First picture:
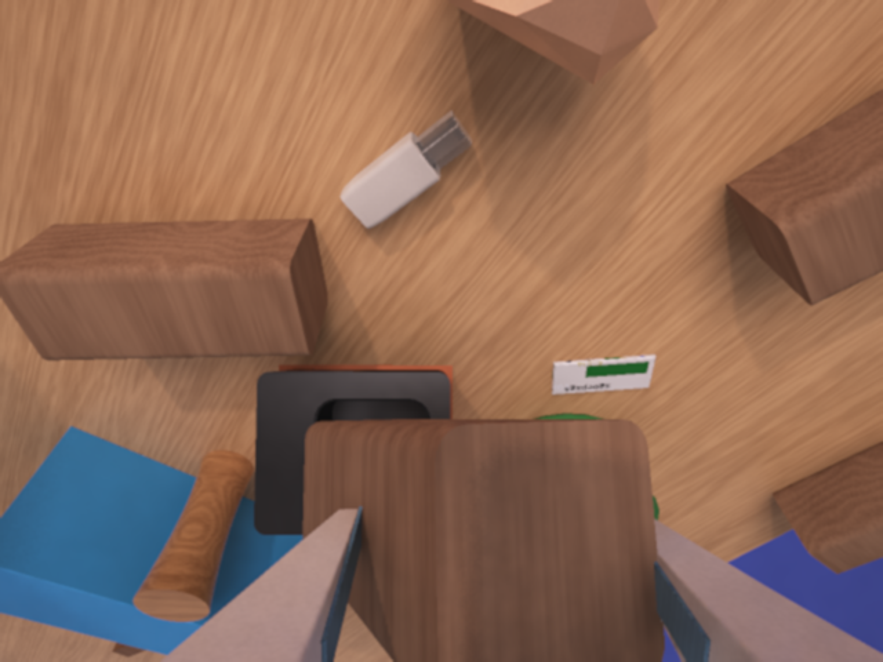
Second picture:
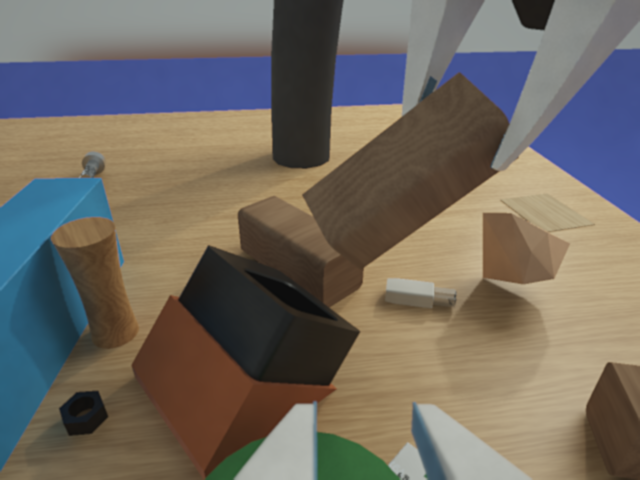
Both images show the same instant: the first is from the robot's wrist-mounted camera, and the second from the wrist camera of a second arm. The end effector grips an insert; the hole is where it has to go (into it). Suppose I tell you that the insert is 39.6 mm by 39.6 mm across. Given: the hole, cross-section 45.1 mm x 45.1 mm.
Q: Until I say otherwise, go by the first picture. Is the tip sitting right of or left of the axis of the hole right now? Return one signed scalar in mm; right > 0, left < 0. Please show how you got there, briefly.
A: Tip at (366, 482), hole at (371, 457)
Gap along the axis ≈ 40.3 mm
Pushed straight in, it lands at (380, 456)
Its miss has a component of 8.8 px right
Scale that way ≈ 2.49 px/mm
Offset = 8.8 / 2.49 = 3.5 mm
So: 3.5

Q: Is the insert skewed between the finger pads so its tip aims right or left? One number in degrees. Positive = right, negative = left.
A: -24

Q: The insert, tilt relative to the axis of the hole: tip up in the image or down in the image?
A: down

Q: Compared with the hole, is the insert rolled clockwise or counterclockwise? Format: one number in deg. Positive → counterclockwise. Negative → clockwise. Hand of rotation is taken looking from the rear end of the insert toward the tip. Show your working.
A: Across its tip, its midline runs from (366, 547) to (367, 420)
Matched to the hole, that would run from (366, 547) to (367, 420)
So it's rolled about 0°
So: 0

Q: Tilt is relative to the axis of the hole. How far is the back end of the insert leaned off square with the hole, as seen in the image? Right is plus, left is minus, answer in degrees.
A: 24°

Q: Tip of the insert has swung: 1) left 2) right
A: 1
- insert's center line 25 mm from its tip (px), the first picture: (393, 493)
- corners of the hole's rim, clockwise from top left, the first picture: (316, 400), (428, 401), (427, 514), (314, 514)
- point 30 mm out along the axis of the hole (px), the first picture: (360, 475)
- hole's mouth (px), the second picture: (290, 294)
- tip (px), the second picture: (332, 232)
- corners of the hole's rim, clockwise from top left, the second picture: (238, 266), (290, 283), (341, 321), (290, 308)
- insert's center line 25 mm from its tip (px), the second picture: (369, 204)
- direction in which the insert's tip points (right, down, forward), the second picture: [-0.78, 0.58, 0.21]
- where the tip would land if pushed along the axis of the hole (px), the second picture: (295, 297)

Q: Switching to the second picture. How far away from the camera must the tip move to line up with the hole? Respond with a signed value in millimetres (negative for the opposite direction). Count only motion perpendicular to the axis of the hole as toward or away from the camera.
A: 2.1

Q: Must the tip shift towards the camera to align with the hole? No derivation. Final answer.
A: no
